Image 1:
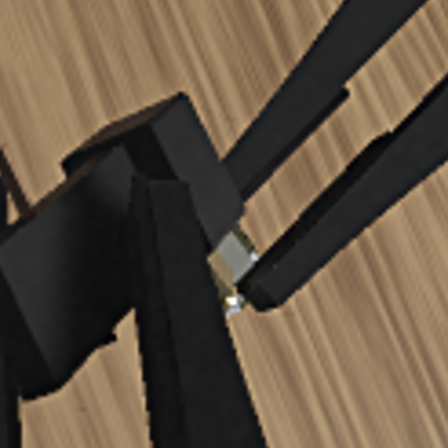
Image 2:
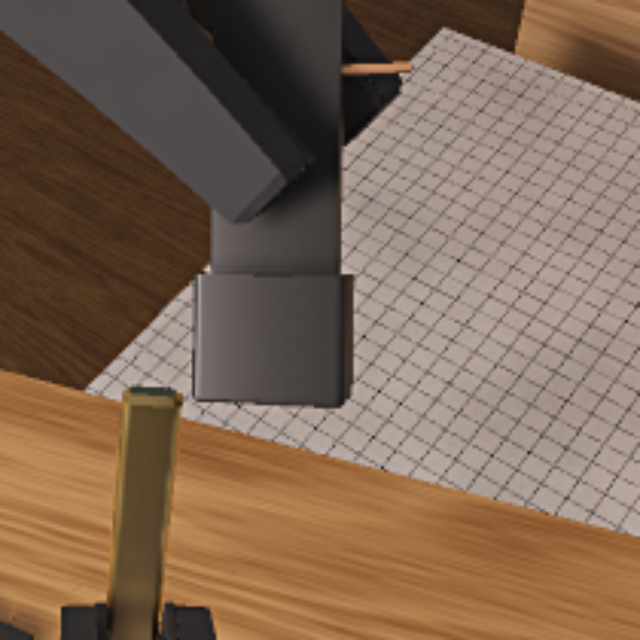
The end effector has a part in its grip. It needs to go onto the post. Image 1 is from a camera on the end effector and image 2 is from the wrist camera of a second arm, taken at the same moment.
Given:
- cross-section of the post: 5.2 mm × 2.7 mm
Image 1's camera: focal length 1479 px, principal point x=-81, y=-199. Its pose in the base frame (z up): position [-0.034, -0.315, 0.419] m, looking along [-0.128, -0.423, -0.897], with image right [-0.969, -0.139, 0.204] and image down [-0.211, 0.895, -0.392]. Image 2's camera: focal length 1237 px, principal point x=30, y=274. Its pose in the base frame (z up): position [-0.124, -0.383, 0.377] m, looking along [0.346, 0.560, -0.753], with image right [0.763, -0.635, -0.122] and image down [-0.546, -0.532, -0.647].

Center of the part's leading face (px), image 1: x=173, y=169
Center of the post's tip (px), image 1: x=208, y=287
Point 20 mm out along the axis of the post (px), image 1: x=205, y=304
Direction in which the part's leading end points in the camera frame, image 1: [0.47, -0.09, 0.88]
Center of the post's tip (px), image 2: x=153, y=391
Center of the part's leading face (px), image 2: x=273, y=399
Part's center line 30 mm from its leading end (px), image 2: x=279, y=27
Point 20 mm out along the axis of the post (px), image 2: x=173, y=173
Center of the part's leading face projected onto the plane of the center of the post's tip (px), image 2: x=269, y=427
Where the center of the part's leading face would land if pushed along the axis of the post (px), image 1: x=174, y=169
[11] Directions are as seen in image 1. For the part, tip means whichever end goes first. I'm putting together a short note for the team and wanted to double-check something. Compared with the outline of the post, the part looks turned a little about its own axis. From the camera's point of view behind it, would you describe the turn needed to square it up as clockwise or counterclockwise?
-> Counterclockwise
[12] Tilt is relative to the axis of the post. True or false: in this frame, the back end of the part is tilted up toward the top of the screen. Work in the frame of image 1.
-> False
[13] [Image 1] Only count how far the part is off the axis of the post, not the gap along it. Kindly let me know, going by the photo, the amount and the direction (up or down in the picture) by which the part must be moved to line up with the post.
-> Down, 10 mm
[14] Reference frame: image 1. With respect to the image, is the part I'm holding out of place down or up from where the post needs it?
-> up
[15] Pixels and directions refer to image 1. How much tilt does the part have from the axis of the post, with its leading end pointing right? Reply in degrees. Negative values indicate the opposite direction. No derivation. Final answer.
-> 17
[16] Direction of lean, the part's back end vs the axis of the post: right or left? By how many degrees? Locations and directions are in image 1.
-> Left, 17 deg
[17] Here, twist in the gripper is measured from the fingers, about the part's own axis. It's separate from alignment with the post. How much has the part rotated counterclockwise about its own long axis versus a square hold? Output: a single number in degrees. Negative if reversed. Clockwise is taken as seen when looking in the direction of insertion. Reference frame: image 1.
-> 30
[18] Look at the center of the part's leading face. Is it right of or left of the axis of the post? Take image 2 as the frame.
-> Right
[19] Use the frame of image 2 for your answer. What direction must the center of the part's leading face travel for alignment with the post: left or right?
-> Left
